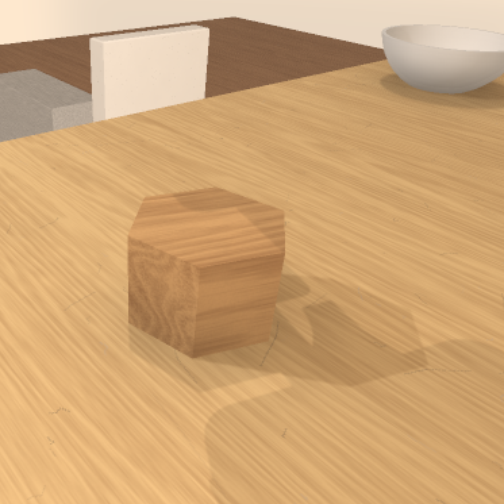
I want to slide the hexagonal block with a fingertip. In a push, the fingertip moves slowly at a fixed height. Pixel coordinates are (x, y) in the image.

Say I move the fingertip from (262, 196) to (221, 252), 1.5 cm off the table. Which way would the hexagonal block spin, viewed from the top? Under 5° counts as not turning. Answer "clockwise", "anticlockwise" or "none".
none
